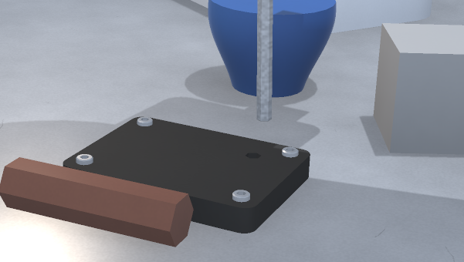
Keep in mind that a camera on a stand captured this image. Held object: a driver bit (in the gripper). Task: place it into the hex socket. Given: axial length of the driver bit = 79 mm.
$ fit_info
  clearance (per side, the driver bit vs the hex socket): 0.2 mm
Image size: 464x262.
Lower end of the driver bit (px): [264, 119]
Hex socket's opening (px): [253, 155]
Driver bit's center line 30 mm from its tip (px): [265, 17]
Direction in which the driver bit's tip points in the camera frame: [0.00, 0.95, 0.30]
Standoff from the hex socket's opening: 12 mm
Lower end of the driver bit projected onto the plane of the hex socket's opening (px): [262, 157]
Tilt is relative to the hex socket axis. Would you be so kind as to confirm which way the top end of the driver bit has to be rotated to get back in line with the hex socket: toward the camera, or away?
Toward
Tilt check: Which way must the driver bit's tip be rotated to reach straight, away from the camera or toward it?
The tip must be rotated 5° away from the camera.
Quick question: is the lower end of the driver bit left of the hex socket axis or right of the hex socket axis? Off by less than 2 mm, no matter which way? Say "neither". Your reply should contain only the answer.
Right
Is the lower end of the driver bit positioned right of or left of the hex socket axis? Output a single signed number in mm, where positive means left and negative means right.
-3
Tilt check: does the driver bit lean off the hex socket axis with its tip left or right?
Right
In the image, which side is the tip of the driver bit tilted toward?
Right
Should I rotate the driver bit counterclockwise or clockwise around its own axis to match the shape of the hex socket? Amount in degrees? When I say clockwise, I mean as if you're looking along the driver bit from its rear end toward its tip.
Can't tell exactly from this view: somewhere between 6° clockwise and 25° counterclockwise. I'd look again from closer, or from another side.
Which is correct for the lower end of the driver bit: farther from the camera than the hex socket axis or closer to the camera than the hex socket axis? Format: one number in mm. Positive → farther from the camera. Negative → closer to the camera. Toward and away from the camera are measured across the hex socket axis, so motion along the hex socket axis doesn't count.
-1
